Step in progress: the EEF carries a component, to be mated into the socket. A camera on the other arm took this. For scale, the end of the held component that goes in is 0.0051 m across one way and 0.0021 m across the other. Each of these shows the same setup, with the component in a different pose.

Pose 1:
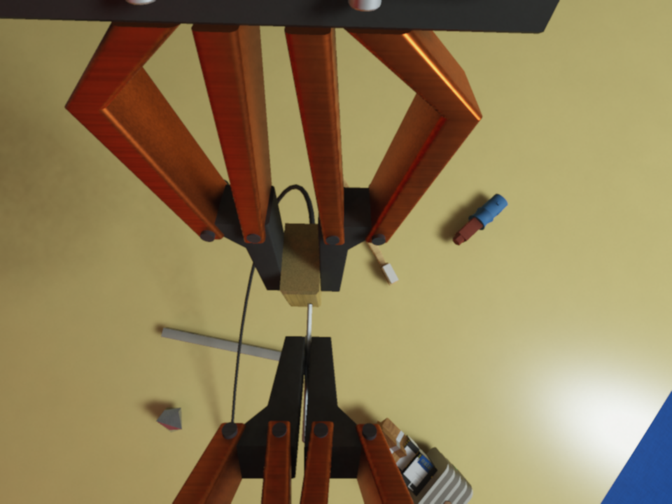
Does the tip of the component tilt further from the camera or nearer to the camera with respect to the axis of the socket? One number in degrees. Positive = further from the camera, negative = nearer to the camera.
-9

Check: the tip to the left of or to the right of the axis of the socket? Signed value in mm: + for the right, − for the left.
-0.1
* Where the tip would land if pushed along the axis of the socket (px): (309, 303)

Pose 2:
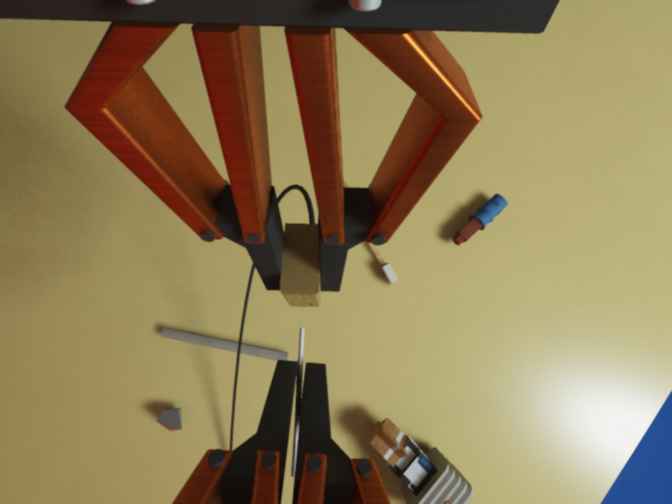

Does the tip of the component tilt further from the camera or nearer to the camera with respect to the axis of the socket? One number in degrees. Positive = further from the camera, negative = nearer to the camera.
1

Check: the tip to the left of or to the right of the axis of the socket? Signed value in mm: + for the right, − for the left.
-3.1
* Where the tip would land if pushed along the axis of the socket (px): (303, 304)

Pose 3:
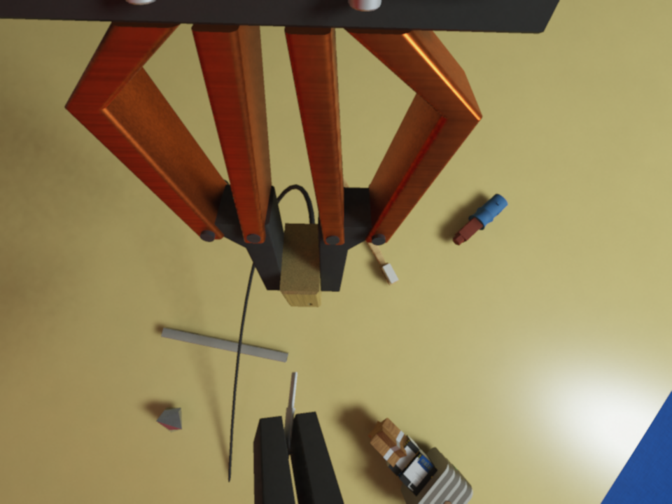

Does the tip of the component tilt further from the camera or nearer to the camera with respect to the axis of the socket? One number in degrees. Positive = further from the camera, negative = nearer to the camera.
6

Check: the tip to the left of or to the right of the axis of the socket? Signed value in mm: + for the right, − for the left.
-5.3
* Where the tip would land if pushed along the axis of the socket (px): (298, 304)

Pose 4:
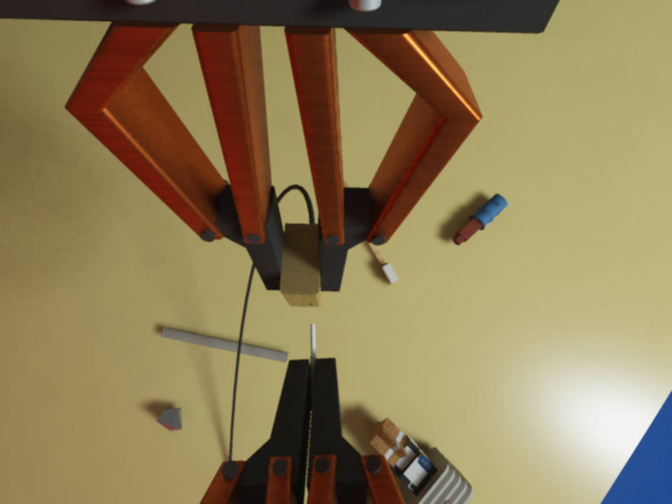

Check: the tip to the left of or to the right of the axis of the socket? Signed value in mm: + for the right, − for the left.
1.7
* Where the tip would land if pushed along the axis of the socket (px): (313, 304)

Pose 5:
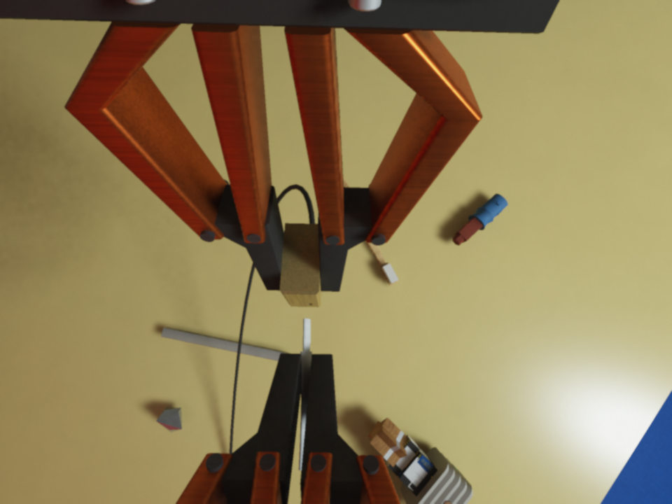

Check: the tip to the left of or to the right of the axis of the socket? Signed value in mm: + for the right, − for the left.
-1.1
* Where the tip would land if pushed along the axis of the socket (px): (307, 302)

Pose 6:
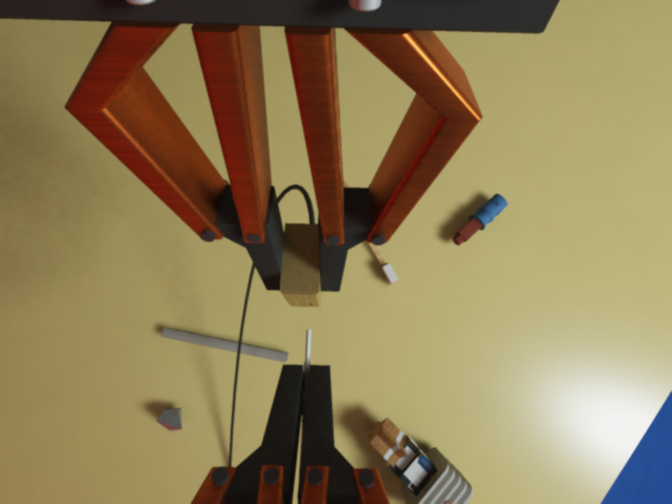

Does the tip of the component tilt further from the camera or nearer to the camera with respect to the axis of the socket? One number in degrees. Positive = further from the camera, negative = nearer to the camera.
0

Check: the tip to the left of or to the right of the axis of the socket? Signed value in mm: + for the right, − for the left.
0.0
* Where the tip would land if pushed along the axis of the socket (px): (309, 304)

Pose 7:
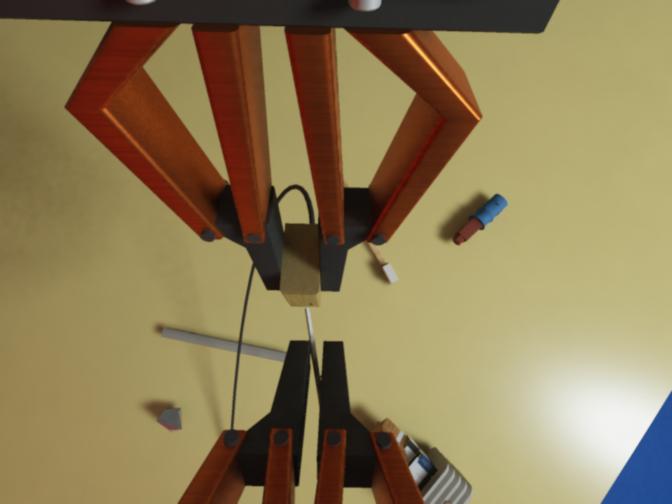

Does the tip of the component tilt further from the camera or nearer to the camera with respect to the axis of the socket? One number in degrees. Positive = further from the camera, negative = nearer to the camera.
1

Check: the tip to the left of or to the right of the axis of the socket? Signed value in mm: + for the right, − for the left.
-1.3
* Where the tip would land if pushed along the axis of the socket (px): (307, 304)
